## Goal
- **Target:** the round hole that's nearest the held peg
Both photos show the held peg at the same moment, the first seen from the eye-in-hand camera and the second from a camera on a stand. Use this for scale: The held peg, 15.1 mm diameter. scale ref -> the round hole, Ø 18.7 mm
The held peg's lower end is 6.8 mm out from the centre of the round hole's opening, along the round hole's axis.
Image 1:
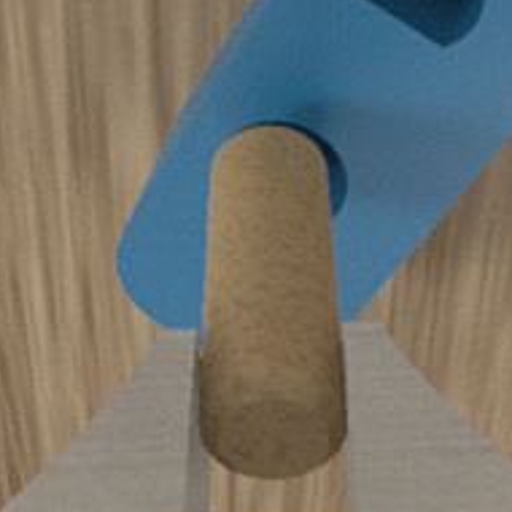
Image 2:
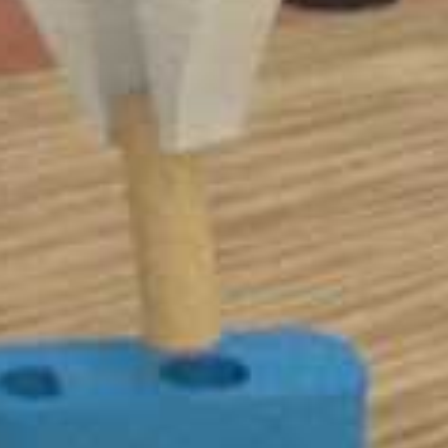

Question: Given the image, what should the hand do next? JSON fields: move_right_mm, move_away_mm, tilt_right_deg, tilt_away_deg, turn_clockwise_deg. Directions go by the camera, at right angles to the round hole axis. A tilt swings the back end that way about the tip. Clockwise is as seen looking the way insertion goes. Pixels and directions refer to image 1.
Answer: {"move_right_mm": 2.0, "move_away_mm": 5.6, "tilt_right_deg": -10, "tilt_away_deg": 3, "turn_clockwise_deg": 0}
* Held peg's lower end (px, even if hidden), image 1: (268, 168)
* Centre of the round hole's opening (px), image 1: (280, 180)
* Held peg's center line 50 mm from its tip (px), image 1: (273, 428)
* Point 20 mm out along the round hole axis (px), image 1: (254, 262)
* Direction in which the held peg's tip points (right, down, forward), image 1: [0.00, -0.71, 0.70]
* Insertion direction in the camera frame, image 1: [0.18, -0.70, 0.69]
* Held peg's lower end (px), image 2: (185, 349)
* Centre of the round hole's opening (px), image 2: (205, 372)
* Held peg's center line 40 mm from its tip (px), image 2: (161, 150)
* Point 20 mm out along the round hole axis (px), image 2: (206, 280)
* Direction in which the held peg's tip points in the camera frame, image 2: [0.07, 0.92, 0.38]
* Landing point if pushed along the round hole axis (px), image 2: (184, 380)
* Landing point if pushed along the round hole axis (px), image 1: (277, 142)
